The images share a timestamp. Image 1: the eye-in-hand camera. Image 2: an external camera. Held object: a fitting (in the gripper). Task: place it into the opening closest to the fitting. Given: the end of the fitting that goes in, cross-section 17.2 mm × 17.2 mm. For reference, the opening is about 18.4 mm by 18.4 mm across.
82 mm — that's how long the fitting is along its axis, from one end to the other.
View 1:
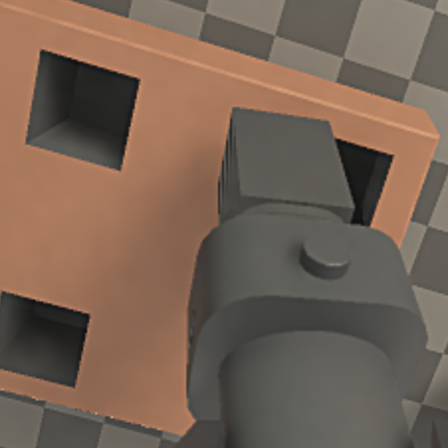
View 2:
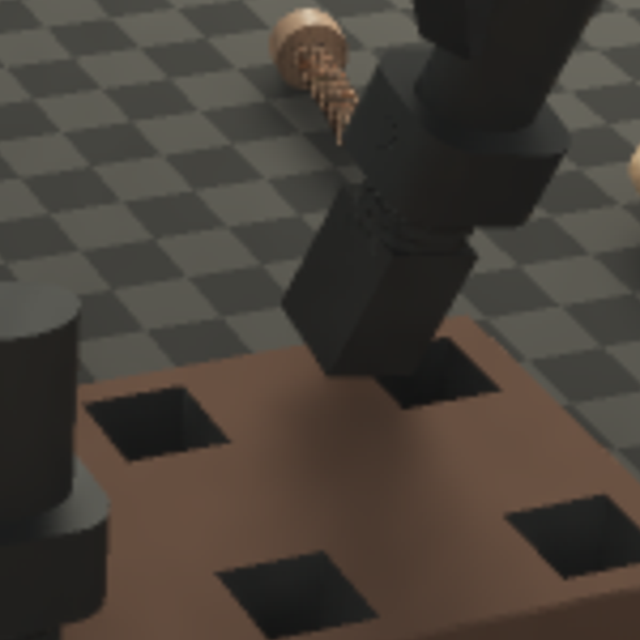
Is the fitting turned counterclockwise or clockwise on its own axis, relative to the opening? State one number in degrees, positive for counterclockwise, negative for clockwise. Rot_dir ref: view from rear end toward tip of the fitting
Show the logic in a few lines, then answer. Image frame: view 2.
Across its tip, its midline runs from (321,307) to (367,376)
Matched to the opening, that would run from (324,307) to (365,376)
So it's rolled about 4° counterclockwise
=> 4
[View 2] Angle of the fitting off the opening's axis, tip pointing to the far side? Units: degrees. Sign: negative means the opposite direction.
6
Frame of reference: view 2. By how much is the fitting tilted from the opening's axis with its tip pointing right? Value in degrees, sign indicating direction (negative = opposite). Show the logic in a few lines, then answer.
Tip at (344,341)
50 mm back along its center line: (469,112)
If it were straight, that would be at (364,71)
The difference has a component of 107.9 px right
At about 6.41 px/mm, that's 107.9 / 6.41 = 16.8 mm
Its rear end leans asin(16.8 / 50) = 20° that way, so its tip points left
=> -20
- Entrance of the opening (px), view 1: (334,186)
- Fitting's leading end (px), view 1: (271,152)
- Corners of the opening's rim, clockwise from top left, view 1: (301,127), (394,155), (365,241), (275,216)
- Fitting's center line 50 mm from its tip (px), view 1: (305,359)
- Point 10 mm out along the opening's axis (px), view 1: (333,202)
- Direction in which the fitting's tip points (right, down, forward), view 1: [-0.16, -0.62, 0.77]
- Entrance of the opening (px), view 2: (426,372)
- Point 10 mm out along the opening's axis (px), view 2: (430,319)
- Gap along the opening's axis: 5.9 mm
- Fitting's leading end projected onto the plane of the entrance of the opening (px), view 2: (342,372)
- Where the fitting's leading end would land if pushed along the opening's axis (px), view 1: (274,145)
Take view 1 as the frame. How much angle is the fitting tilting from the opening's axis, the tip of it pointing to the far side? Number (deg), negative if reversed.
-17
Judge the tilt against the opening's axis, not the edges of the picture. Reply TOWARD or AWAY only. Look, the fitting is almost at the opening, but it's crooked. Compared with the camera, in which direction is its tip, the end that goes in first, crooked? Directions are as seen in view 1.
TOWARD
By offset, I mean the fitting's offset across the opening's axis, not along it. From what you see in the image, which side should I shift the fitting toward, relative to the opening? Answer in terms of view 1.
The right
